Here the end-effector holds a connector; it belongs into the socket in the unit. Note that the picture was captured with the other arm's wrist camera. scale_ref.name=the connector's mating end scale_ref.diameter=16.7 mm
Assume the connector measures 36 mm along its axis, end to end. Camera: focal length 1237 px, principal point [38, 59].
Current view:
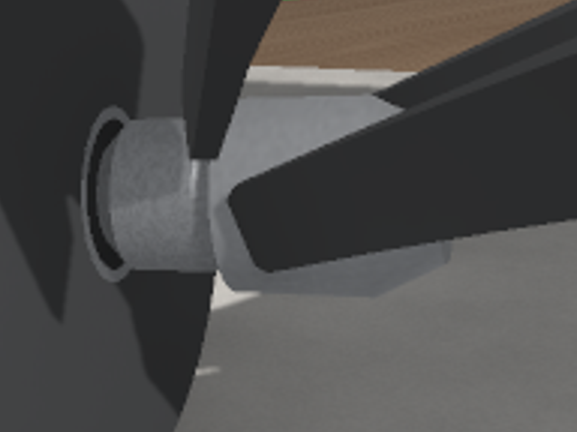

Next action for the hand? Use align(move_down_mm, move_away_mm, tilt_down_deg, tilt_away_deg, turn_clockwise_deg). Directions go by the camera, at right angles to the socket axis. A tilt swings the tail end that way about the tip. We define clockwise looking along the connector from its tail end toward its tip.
align(0.0, 0.1, 0, 0, 0)
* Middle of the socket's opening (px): [115, 193]
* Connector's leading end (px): [116, 193]
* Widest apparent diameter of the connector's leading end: 103 px
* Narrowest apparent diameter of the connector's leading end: 37 px
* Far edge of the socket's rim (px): [140, 193]
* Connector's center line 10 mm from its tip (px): [201, 194]
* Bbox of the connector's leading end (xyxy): [96, 142, 134, 245]
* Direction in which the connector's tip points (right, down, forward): [-0.91, 0.04, 0.42]

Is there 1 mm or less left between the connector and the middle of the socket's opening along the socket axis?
Yes
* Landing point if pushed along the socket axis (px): [114, 193]
